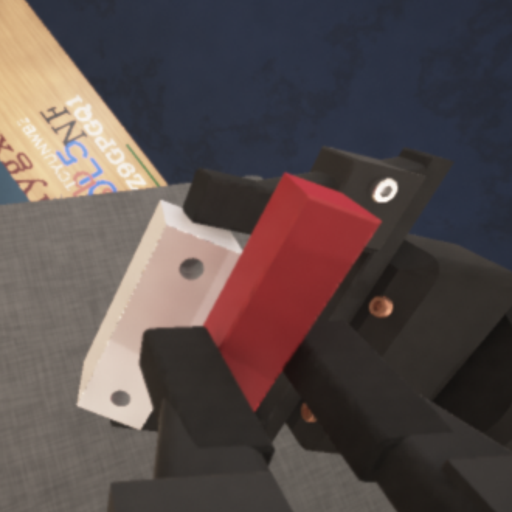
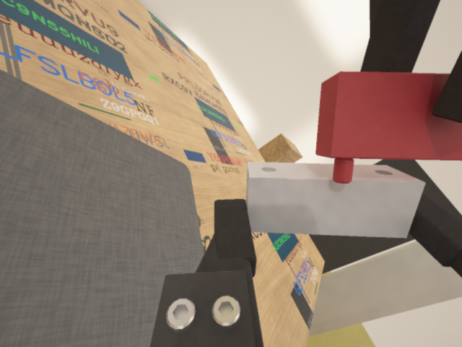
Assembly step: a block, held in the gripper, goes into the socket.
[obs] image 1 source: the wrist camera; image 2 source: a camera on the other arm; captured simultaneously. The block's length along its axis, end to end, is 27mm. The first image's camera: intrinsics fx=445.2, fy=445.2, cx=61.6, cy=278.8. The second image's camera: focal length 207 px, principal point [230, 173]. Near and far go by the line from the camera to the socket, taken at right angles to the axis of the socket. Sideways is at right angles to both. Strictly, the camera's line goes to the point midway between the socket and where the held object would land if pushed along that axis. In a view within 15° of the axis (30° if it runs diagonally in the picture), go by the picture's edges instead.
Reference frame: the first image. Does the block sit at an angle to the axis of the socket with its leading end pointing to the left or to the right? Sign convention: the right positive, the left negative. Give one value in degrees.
8
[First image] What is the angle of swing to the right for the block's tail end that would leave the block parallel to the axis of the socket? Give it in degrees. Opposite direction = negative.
8
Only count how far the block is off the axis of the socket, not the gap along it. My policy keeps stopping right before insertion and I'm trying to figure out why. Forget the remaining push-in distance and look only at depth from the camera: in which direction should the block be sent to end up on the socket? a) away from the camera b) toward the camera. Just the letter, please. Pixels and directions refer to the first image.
a
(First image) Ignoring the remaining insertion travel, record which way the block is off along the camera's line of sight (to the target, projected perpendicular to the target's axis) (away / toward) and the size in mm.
Toward, 7.4 mm
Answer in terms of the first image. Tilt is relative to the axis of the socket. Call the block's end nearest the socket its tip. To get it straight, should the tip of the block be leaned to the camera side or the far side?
Lean it 6° to the camera side.
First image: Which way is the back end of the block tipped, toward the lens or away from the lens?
Toward the lens
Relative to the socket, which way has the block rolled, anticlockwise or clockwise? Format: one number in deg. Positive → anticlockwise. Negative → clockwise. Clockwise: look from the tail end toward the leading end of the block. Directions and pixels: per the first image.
3
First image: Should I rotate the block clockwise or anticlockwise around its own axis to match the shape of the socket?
clockwise
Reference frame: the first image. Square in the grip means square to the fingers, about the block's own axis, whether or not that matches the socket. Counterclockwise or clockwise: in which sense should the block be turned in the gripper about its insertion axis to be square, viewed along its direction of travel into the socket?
Counterclockwise
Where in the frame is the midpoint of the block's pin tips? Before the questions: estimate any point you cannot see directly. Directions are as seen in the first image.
[240, 290]
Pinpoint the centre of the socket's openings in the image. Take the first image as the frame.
[153, 339]
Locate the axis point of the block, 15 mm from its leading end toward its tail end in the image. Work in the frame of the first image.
[246, 322]
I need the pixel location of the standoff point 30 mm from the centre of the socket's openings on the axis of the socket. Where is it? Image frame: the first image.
[161, 438]
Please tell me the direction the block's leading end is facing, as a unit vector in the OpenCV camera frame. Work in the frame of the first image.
[0.30, -0.35, 0.89]
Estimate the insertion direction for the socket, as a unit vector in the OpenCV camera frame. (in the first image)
[0.14, -0.42, 0.90]
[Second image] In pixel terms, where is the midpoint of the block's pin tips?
[408, 183]
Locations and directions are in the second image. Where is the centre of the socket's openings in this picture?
[325, 170]
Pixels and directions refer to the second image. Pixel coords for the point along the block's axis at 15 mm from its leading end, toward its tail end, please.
[418, 127]
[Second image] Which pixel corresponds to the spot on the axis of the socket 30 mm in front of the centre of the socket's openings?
[343, 69]
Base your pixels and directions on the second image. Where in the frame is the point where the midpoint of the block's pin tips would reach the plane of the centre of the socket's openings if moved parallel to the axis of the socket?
[408, 185]
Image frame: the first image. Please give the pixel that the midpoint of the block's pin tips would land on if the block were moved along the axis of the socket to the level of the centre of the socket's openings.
[240, 289]
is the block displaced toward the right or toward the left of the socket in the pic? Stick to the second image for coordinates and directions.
toward the right
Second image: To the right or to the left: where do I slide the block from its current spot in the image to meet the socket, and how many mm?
To the left, 21.3 mm
